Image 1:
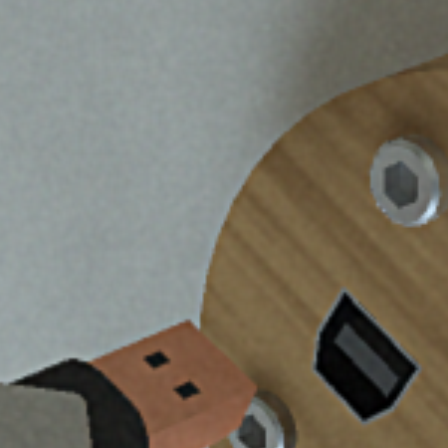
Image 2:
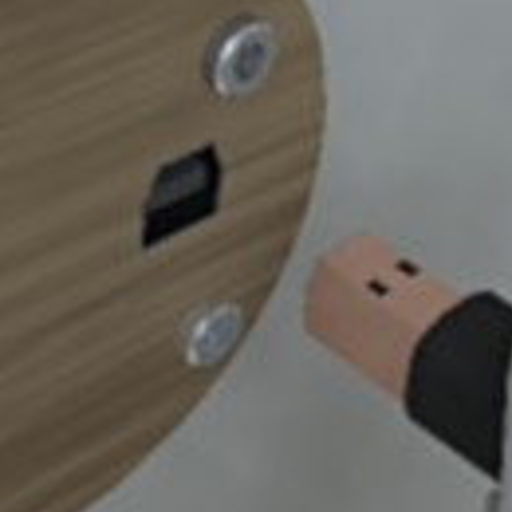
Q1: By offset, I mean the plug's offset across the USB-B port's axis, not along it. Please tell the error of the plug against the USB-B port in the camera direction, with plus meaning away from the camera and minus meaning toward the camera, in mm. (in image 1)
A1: +0.9 mm

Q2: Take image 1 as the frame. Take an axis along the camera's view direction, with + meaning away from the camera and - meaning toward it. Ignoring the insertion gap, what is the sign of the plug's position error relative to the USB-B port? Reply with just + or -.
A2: +

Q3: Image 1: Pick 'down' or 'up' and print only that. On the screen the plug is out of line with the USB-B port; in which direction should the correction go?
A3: down

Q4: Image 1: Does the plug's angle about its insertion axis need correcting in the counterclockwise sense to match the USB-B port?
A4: No.

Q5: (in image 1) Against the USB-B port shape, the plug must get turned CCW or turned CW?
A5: CW

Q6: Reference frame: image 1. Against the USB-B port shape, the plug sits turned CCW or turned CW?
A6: CCW
